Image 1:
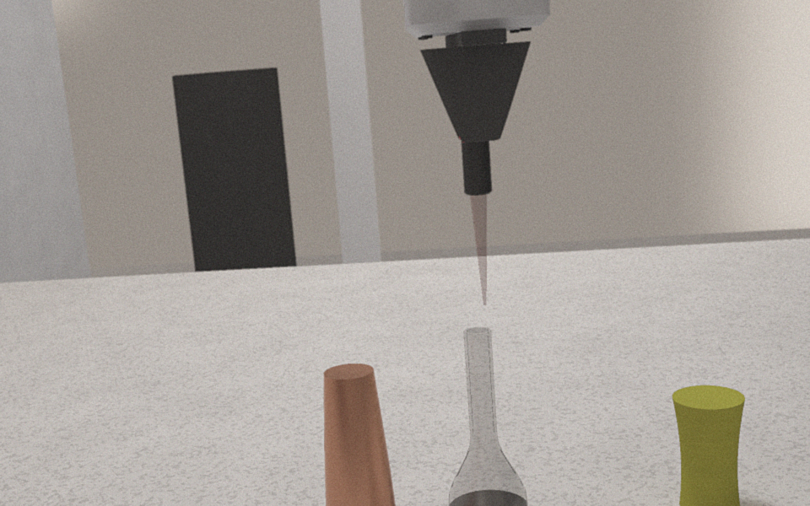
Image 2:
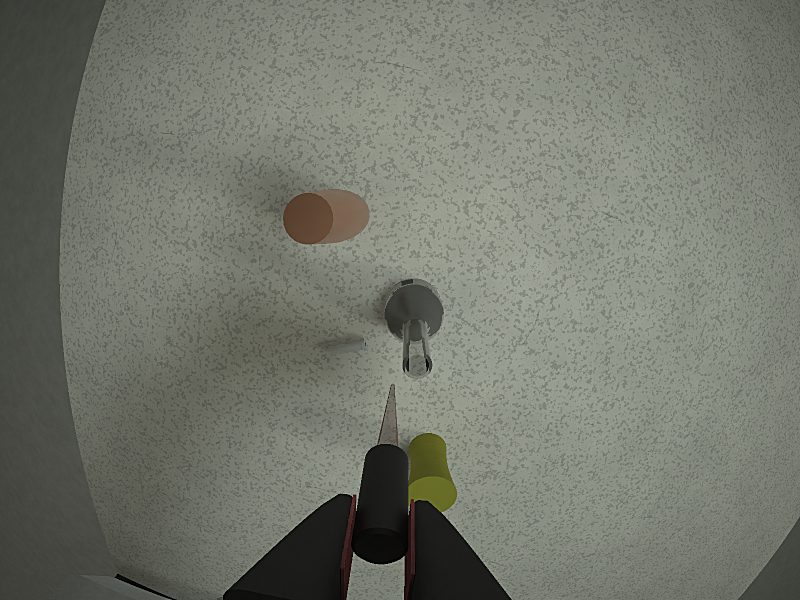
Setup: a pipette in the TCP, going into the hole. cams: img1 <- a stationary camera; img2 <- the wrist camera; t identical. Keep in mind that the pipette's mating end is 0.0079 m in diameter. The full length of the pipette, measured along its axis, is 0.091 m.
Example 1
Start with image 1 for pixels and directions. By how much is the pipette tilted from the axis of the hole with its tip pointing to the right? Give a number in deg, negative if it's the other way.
0
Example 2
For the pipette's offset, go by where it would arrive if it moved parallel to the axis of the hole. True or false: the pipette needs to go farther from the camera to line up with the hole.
True
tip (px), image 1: [484, 304]
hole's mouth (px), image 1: [477, 330]
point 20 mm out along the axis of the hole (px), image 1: [474, 291]
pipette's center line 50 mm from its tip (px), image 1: [478, 202]
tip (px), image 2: [392, 385]
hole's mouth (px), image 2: [417, 365]
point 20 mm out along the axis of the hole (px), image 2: [418, 384]
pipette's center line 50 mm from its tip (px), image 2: [387, 451]
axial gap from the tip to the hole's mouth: 15.6 mm
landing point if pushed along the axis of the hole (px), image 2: [393, 371]
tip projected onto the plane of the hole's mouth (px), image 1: [486, 335]
